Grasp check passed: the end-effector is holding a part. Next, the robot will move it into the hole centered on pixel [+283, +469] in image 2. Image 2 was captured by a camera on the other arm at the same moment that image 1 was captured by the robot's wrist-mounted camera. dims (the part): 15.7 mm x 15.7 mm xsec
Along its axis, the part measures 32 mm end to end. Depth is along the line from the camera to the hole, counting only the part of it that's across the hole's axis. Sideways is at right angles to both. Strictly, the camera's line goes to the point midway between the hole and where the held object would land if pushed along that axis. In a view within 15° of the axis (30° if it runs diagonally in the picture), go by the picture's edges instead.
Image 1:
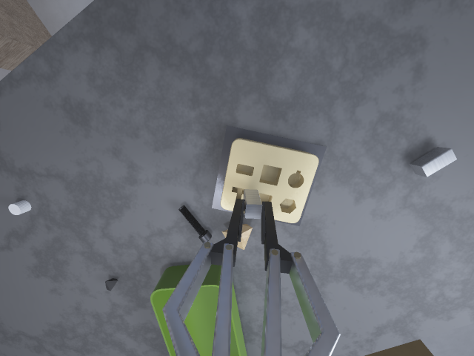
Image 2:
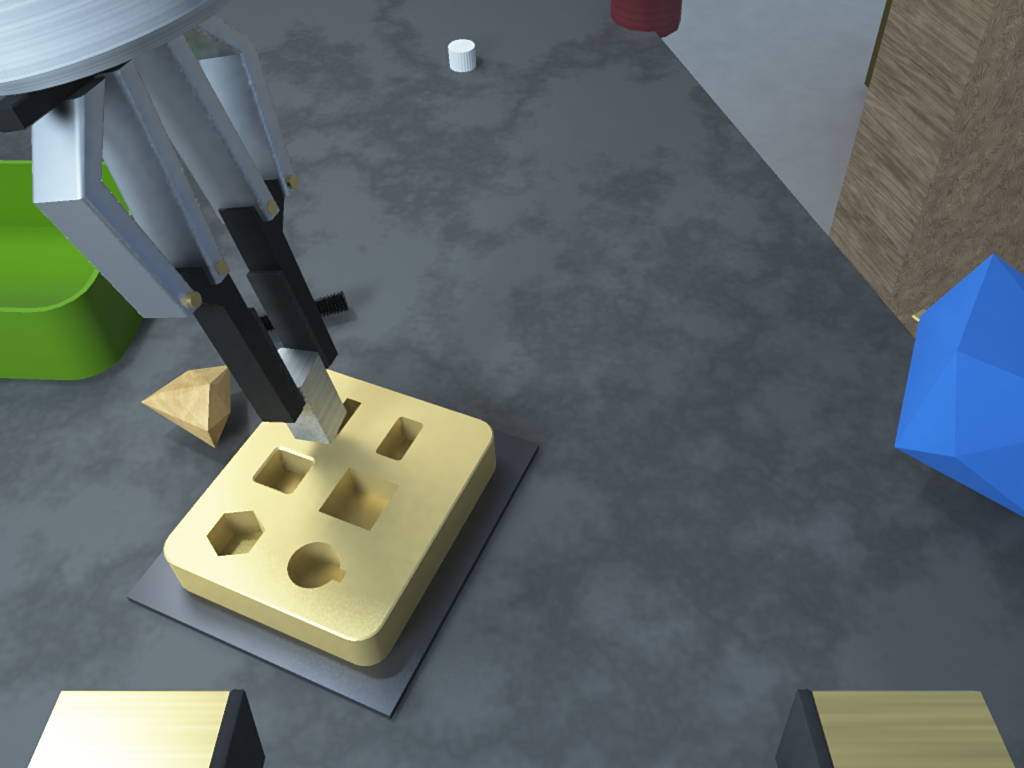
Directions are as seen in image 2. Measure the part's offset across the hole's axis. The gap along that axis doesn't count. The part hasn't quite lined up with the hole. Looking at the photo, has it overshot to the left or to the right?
It has overshot to the right.
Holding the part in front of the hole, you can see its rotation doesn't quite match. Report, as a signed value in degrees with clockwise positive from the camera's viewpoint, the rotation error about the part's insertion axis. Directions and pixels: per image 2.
-8 degrees
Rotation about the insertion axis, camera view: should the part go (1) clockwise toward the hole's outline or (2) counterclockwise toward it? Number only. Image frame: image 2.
1
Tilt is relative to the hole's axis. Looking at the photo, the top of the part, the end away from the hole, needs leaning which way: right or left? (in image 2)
right
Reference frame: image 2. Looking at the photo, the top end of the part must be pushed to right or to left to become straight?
right
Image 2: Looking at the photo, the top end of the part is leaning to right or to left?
left
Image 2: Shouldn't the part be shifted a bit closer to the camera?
Yes
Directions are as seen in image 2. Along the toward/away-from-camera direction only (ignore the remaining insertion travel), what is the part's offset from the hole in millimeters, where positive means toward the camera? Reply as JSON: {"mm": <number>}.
{"mm": -7.3}
